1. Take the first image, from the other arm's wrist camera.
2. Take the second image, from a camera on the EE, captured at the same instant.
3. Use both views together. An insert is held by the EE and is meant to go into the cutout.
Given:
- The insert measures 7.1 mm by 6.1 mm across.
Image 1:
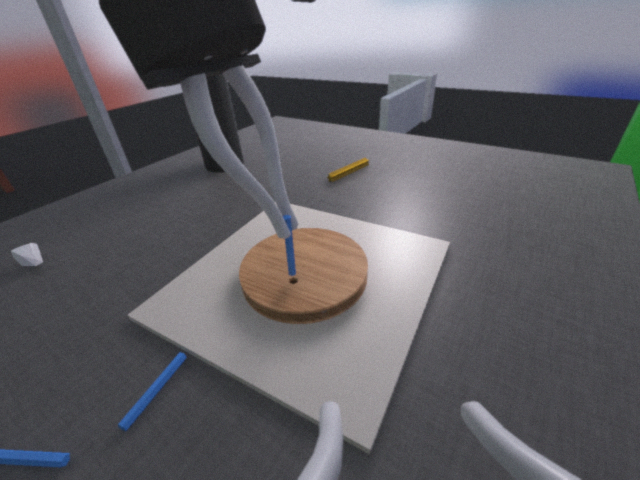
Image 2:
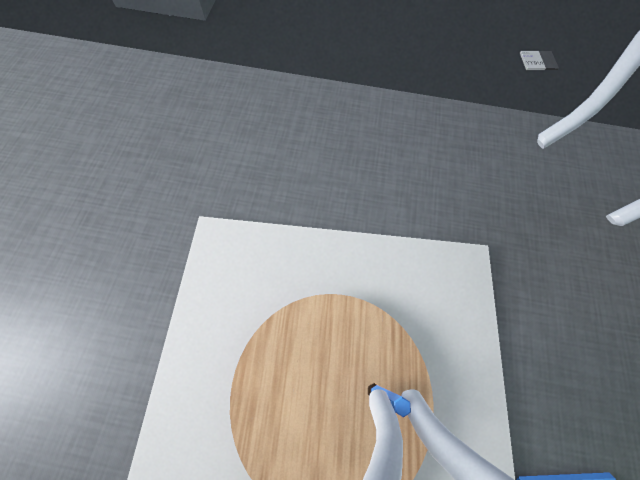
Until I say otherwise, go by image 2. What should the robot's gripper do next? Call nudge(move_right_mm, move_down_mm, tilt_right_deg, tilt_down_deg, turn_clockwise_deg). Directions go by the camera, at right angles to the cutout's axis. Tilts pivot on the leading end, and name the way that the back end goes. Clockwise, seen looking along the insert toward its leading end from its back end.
nudge(0.0, 0.1, 2, 0, 6)
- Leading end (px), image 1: (292, 273)
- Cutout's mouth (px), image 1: (293, 280)
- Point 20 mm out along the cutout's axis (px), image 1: (290, 262)
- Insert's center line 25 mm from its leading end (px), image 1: (289, 249)
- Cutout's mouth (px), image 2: (374, 390)
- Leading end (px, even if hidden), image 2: (377, 392)
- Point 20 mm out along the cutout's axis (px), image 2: (382, 395)
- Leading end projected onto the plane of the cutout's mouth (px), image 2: (374, 390)
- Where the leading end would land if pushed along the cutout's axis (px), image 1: (293, 280)

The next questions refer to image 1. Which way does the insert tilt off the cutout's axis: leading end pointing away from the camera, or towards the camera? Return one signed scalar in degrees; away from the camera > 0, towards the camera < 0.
-1
